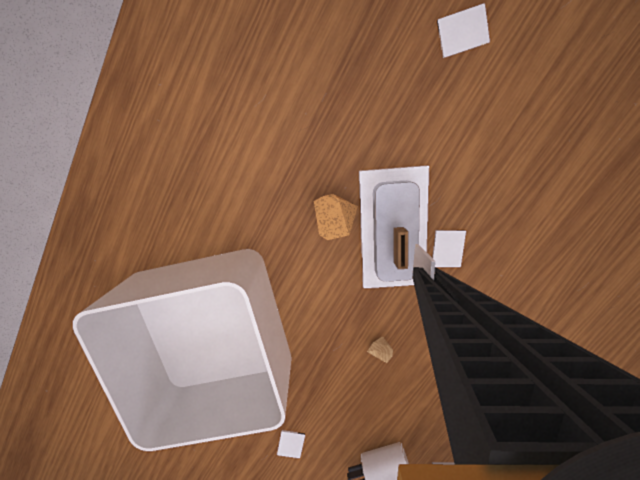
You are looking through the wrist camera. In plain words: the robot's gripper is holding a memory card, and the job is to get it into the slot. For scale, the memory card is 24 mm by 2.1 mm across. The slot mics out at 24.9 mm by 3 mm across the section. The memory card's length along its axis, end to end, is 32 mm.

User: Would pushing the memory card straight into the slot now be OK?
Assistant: No. Twist the memory card 4° counterclockwise, as seen from its tail end. Shift the memory card 2.8 mm toward the bottom of the picture. Then slide it straight in.
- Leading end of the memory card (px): (415, 261)
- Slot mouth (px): (403, 251)
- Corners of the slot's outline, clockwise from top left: (401, 235), (405, 234), (405, 266), (401, 266)
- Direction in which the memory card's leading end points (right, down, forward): [0.02, -0.28, 0.96]
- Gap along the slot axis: 28.3 mm
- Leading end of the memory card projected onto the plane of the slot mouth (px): (403, 247)
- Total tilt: 1°
